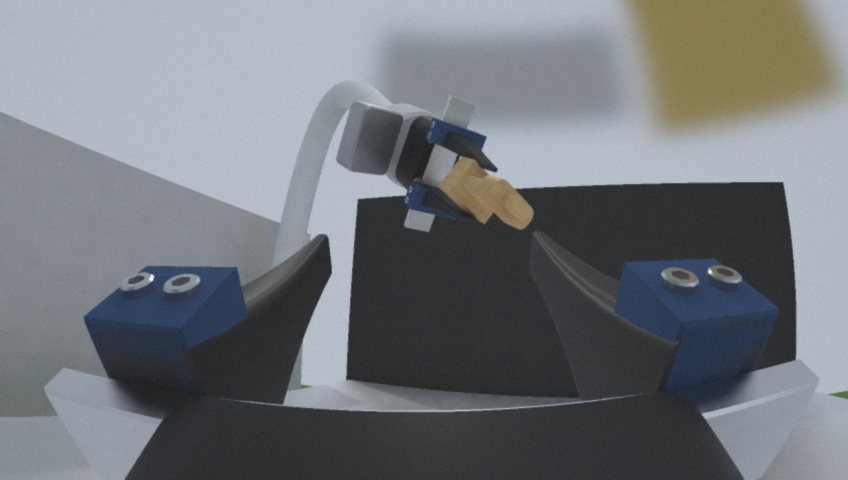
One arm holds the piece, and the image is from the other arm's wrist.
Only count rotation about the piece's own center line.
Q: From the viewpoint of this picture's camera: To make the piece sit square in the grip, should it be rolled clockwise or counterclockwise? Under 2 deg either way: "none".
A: counterclockwise
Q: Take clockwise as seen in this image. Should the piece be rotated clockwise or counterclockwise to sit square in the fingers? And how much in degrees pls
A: counterclockwise, 25 deg
